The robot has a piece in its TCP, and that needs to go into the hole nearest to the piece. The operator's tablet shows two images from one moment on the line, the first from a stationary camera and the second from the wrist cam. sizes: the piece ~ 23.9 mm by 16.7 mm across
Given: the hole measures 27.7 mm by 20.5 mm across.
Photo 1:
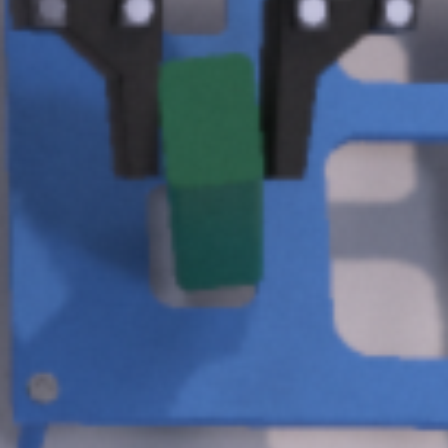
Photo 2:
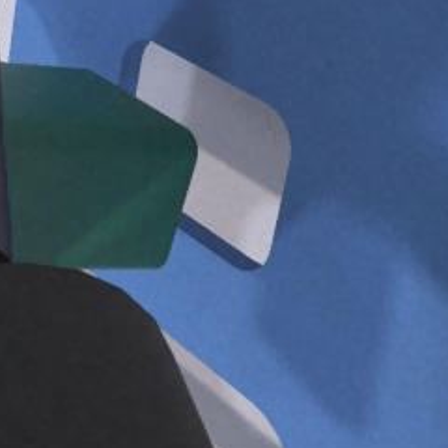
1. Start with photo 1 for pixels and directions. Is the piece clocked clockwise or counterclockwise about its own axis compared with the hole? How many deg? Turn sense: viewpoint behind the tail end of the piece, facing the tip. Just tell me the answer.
Counterclockwise, 2.7 degrees
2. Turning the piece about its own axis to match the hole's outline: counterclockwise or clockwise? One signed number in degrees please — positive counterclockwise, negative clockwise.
-2.7
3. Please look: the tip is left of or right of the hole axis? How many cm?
Right, 0.2 cm
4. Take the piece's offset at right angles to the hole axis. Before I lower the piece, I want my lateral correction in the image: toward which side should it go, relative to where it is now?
The left.
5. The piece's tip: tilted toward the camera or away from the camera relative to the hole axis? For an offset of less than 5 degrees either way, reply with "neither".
Away
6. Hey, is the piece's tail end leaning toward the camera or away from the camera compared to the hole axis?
Toward
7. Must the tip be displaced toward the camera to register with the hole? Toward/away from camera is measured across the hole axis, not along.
No
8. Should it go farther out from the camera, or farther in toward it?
Farther out from the camera, 2 mm.
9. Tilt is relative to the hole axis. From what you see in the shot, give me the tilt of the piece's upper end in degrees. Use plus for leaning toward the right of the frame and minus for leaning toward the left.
-7.7°
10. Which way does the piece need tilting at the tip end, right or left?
Left
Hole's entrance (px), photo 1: [201, 241]
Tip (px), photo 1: [215, 228]
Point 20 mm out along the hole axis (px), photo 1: [217, 191]
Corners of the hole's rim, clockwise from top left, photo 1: [146, 174], [252, 176], [258, 308], [150, 306]
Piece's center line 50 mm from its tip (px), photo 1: [209, 120]
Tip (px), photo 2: [118, 164]
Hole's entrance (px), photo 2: [191, 150]
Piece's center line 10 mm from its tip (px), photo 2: [47, 161]
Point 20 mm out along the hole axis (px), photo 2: [54, 179]
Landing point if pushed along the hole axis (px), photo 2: [177, 152]
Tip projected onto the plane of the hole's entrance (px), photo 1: [208, 250]
